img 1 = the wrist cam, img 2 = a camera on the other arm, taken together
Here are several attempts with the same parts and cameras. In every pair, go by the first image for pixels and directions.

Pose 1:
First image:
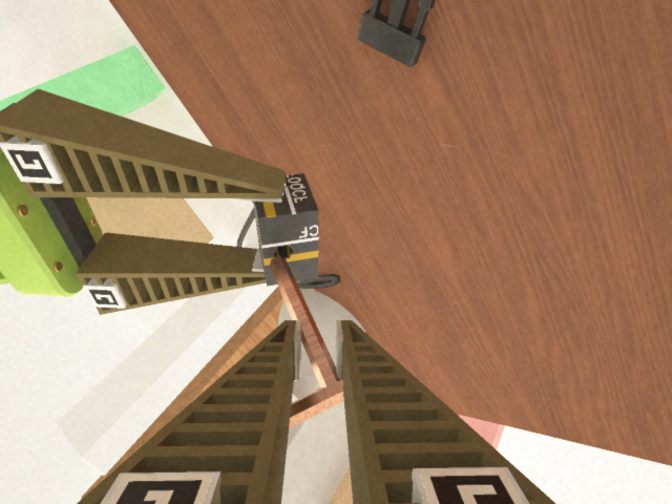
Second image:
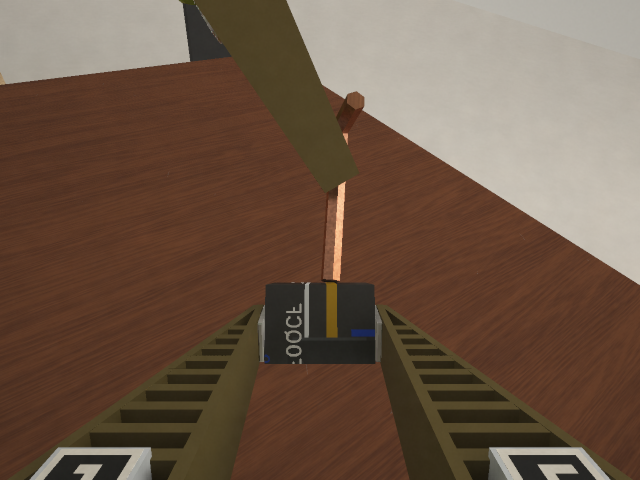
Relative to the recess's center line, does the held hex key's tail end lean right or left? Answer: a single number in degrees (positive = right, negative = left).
8

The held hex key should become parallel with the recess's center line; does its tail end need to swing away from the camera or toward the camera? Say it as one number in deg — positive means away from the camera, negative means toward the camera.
-5

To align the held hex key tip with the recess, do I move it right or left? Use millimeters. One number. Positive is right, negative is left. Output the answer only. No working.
3.9

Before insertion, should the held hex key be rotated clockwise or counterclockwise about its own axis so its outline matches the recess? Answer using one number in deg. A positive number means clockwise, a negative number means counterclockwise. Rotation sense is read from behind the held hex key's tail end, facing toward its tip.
12

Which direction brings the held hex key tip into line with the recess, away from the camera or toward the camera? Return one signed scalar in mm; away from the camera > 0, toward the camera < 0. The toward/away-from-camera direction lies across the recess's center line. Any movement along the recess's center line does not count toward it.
-3.2

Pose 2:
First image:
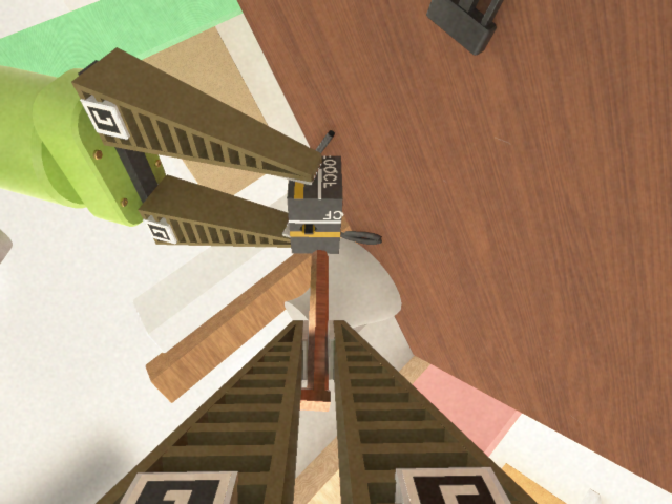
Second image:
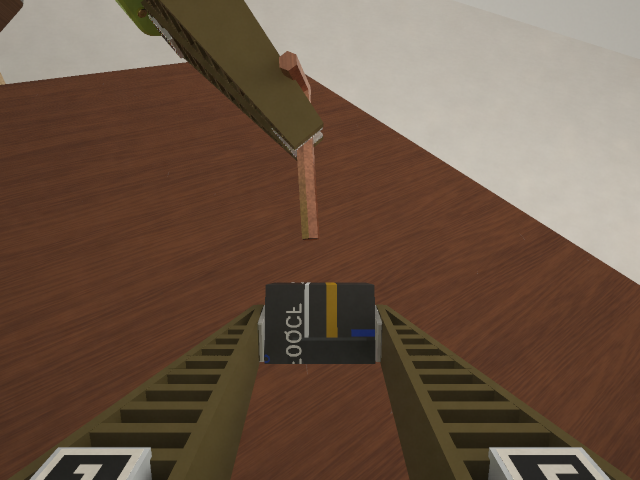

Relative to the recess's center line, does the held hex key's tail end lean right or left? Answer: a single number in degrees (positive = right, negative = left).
-1

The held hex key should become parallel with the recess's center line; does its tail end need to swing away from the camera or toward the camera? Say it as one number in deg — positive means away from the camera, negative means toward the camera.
4

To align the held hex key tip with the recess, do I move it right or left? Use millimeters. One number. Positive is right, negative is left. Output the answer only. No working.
-5.7

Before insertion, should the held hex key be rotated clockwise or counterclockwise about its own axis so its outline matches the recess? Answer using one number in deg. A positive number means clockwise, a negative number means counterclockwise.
-10

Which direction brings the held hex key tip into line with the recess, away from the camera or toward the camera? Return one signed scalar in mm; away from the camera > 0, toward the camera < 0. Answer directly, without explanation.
4.4

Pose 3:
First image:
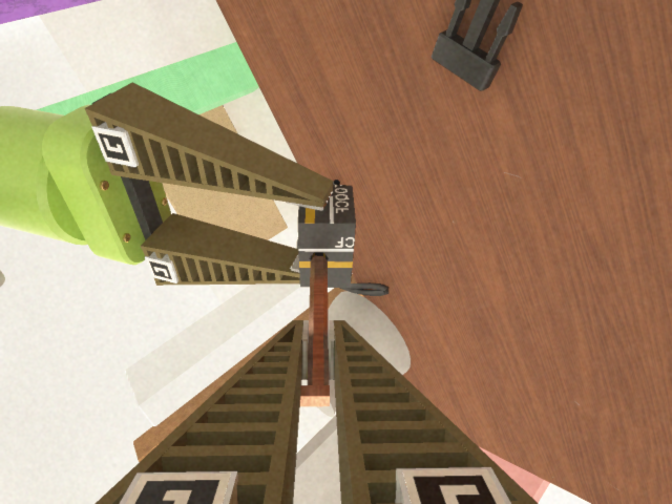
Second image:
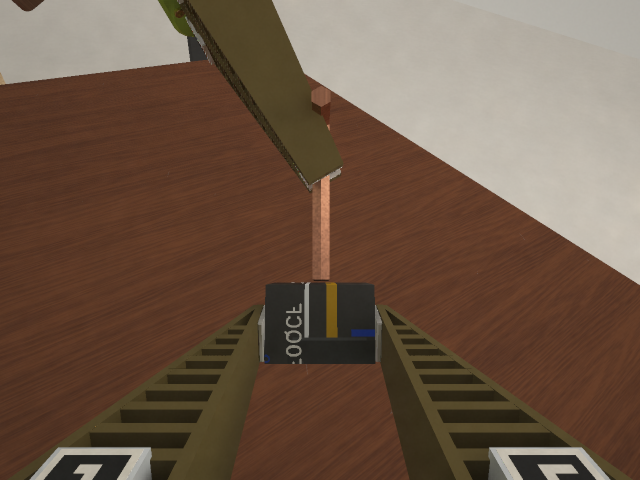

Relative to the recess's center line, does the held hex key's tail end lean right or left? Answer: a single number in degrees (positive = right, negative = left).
0

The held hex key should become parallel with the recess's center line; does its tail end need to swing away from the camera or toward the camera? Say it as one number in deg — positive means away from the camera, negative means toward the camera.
0

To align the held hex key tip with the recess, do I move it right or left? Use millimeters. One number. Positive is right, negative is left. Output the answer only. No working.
0.0

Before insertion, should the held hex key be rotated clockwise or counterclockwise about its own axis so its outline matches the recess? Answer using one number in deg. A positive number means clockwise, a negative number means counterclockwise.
0

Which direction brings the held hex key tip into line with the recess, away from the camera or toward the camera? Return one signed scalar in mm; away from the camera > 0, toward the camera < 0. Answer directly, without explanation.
0.0

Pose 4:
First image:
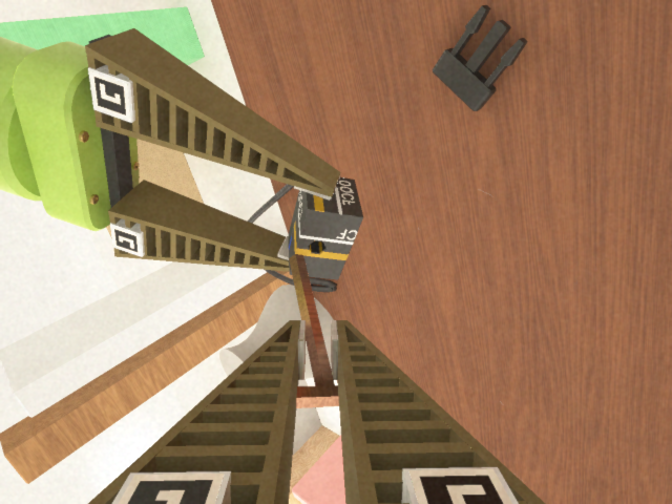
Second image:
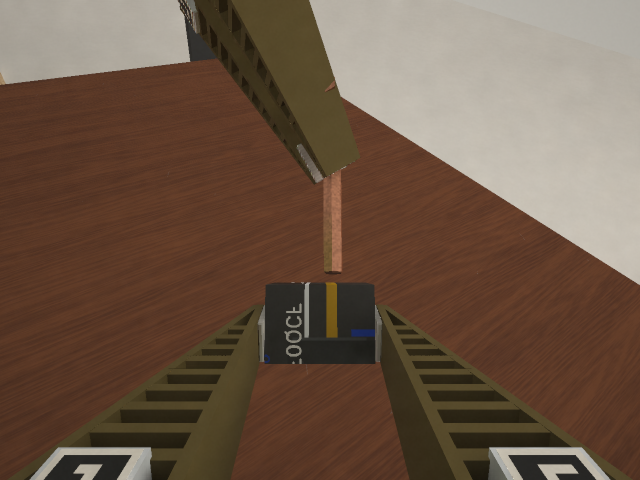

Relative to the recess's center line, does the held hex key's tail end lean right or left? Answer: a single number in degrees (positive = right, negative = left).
7

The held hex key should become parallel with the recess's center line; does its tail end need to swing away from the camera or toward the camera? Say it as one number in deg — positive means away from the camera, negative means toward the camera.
-2

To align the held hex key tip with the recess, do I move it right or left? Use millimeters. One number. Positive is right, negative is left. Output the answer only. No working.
9.9

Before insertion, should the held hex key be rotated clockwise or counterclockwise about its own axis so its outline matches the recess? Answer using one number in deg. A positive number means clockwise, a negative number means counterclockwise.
-8

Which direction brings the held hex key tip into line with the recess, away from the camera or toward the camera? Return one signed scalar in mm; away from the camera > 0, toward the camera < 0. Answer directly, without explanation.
-2.1

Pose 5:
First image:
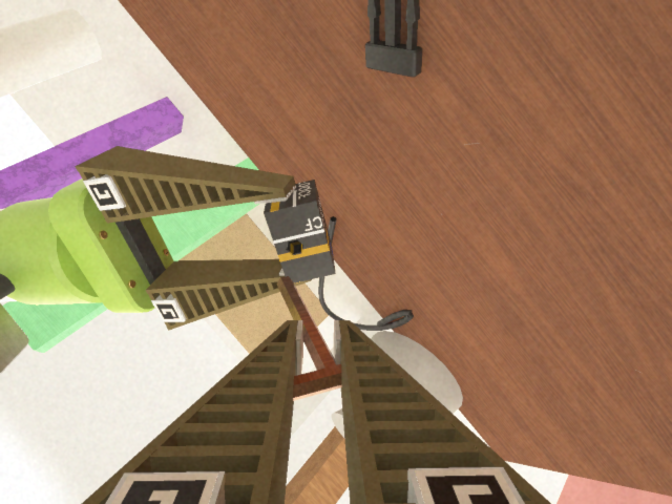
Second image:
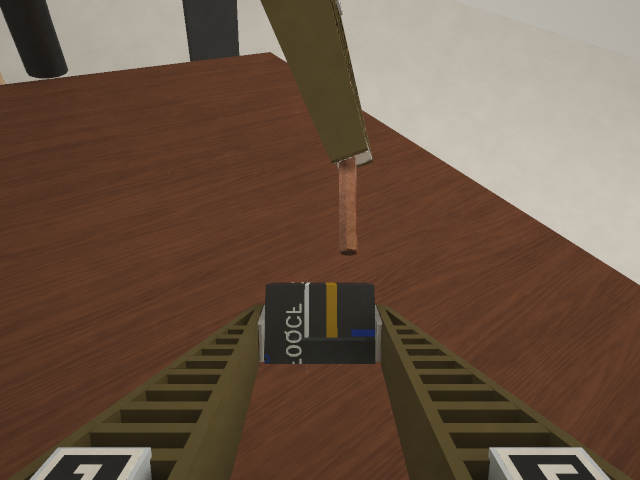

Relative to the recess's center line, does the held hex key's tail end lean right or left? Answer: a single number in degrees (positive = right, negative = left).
16

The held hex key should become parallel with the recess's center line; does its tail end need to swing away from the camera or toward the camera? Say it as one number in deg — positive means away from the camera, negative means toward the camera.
4

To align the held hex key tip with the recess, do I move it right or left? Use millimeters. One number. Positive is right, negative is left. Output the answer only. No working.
4.2

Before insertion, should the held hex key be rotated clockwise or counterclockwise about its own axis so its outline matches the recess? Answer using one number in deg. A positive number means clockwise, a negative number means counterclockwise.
-14

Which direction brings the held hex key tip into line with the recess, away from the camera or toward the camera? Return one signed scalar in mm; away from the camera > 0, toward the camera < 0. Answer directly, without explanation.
-12.7

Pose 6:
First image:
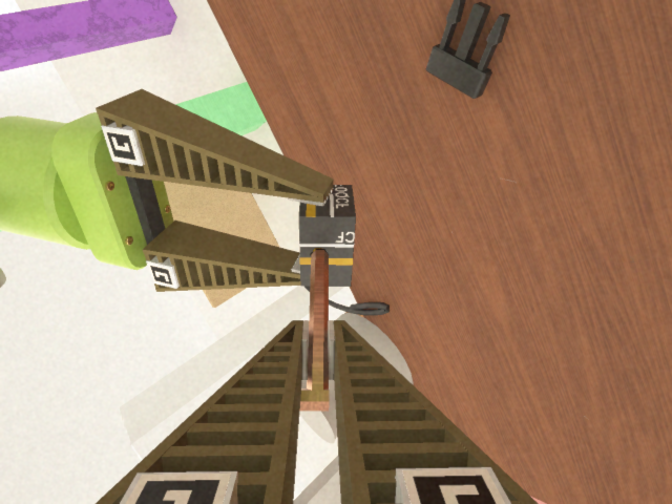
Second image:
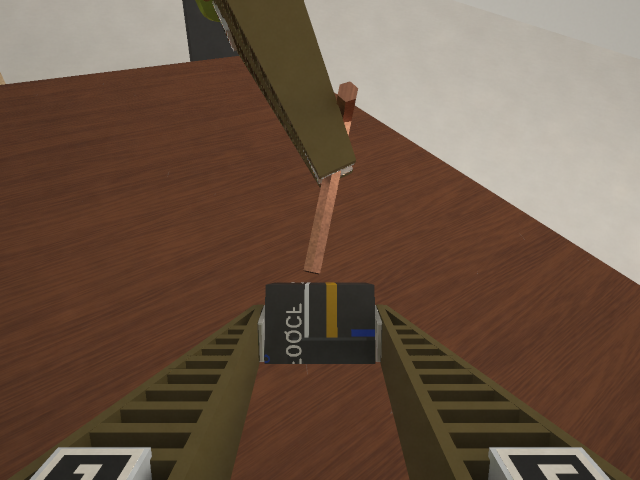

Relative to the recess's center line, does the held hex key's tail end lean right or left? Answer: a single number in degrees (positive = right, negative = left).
0

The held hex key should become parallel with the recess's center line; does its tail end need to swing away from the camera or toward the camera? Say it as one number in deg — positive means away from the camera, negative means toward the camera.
-12

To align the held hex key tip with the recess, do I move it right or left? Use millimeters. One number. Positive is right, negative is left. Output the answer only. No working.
-0.1

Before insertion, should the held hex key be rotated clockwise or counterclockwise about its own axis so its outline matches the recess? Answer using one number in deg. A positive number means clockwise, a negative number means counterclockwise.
0

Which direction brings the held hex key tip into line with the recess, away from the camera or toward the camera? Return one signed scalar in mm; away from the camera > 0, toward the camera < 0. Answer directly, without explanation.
3.9
